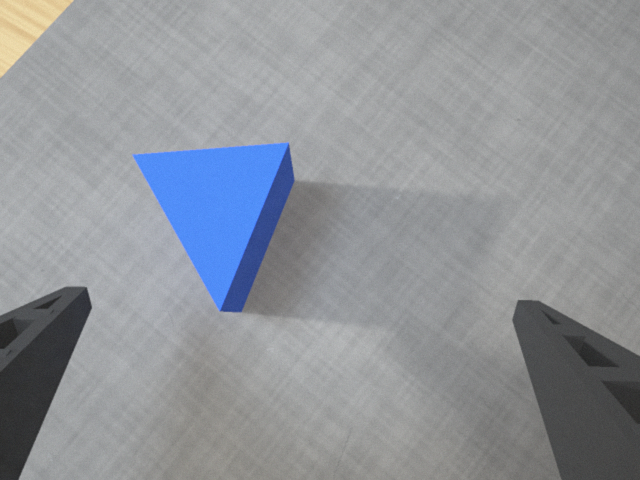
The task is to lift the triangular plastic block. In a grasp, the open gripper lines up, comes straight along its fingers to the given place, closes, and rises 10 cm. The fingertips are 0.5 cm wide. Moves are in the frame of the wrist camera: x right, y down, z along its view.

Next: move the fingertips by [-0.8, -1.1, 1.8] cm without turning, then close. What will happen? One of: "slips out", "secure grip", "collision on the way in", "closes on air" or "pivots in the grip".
secure grip

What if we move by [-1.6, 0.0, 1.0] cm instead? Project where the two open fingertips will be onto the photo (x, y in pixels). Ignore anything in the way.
[35, 292] and [423, 303]

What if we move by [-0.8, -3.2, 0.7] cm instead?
[68, 141] and [466, 153]
